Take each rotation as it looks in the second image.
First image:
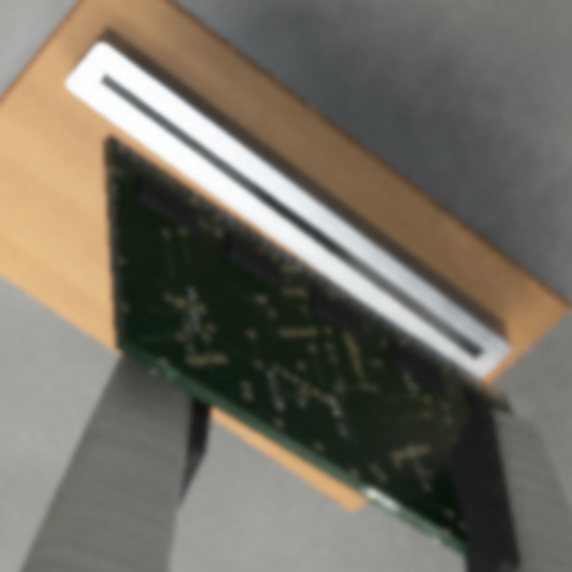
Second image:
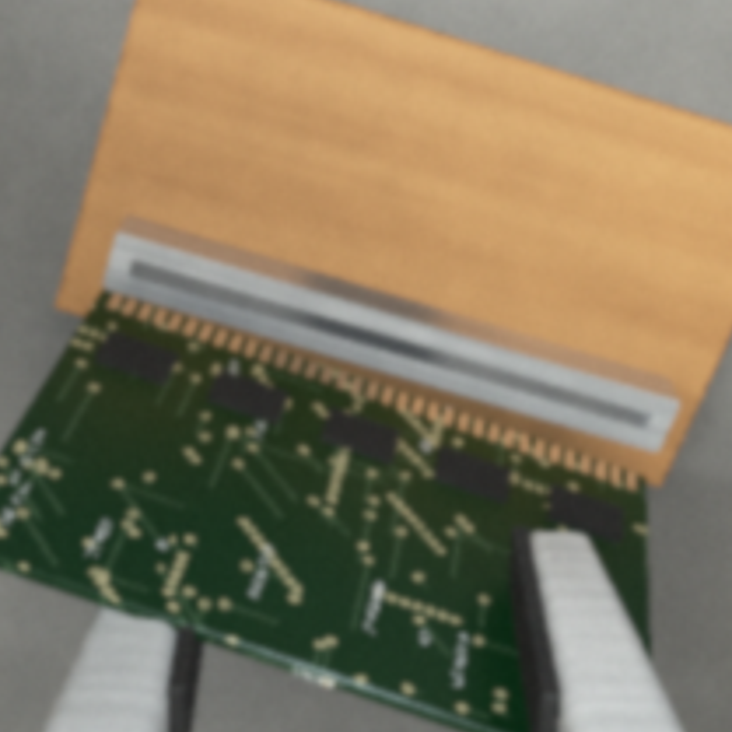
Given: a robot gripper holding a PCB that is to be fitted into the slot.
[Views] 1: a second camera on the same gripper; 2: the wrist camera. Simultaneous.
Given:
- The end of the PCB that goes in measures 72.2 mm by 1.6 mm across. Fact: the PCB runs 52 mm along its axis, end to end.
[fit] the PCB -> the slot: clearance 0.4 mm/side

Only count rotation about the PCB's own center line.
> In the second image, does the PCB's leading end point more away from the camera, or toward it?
away
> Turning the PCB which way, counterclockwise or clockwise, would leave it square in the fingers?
counterclockwise
